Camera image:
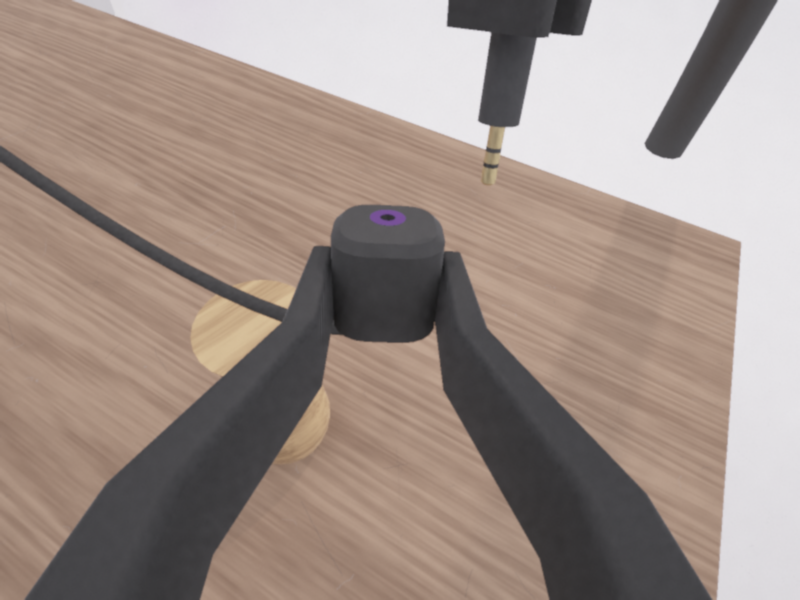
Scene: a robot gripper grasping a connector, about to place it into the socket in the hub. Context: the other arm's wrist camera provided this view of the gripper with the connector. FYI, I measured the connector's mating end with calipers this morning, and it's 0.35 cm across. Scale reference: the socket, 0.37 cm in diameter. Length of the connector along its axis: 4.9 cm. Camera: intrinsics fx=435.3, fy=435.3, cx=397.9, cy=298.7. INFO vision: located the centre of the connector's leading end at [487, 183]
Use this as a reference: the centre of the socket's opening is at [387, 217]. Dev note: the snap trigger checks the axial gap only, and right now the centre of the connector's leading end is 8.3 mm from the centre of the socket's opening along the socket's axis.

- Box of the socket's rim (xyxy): [380, 214, 395, 220]
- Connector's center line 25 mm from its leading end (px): [508, 65]
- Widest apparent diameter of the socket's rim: 15 px
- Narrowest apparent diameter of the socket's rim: 7 px
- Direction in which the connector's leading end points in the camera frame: [-0.05, 0.81, 0.58]

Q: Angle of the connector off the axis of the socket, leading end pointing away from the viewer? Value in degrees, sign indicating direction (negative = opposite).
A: 0

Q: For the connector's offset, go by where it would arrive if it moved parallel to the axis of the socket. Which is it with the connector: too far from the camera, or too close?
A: Too far from the camera, 6.6 mm.

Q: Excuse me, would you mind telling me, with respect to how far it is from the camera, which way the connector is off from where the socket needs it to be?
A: Too far from the camera
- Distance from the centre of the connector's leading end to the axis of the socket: 23.7 mm
